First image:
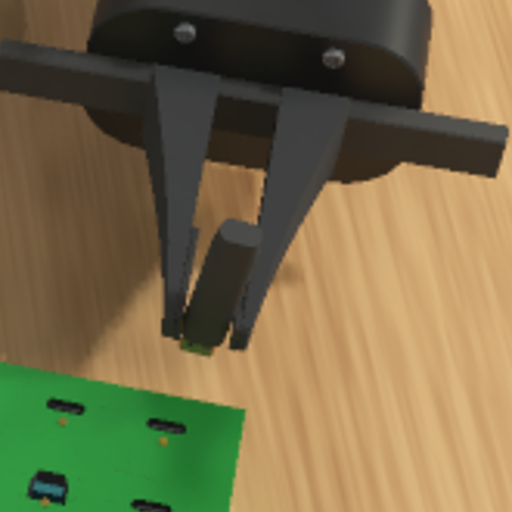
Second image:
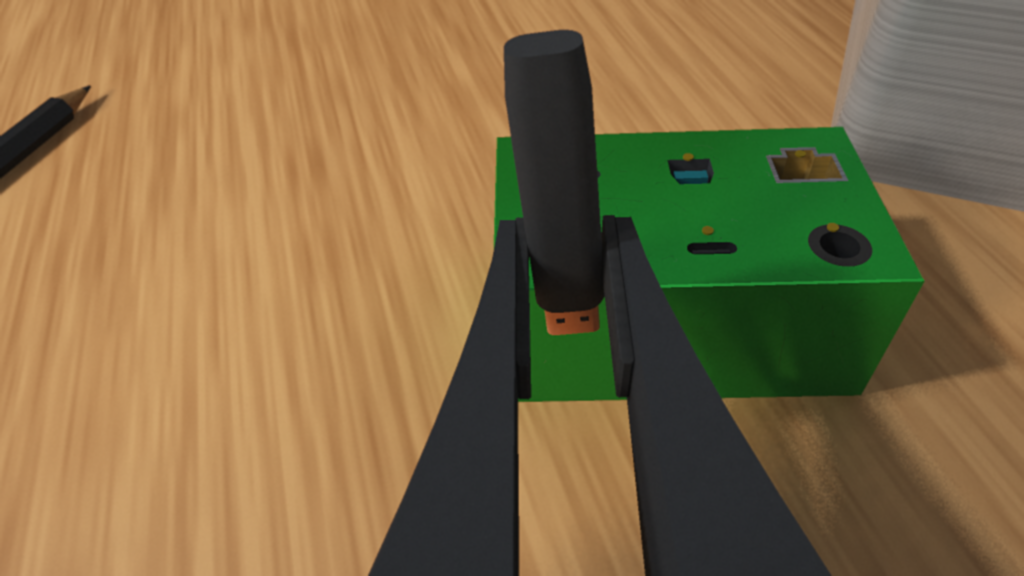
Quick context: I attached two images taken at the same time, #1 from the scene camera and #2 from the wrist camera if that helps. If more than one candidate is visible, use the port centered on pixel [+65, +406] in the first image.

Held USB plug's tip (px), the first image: [195, 349]
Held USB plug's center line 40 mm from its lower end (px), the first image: [234, 251]
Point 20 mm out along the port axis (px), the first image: [73, 352]
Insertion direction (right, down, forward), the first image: [0.01, 0.62, 0.79]
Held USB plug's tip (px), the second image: [573, 328]
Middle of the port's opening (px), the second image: [711, 248]
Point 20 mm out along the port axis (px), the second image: [732, 156]
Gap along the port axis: 0.003 m
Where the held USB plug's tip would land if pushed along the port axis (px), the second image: [573, 340]
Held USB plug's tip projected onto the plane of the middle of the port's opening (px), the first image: [194, 357]
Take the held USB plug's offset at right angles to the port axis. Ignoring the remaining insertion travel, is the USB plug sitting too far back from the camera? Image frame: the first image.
Yes.
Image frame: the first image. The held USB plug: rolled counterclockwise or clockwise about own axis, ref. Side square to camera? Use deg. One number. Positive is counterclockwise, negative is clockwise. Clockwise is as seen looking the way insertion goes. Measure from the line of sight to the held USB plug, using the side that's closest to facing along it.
+8.9
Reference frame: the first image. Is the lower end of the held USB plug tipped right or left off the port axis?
Left
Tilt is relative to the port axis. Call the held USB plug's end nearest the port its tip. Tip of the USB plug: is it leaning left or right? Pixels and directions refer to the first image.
Left.
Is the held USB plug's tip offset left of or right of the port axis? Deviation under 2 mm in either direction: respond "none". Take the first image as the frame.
Right
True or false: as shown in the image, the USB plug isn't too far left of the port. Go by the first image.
True
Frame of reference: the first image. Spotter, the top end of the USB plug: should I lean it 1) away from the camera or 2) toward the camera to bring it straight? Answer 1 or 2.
1
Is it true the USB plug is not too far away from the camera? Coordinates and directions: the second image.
Yes
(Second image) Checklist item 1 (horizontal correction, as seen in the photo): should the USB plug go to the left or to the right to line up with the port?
Right
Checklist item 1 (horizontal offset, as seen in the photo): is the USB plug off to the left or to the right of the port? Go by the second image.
Left
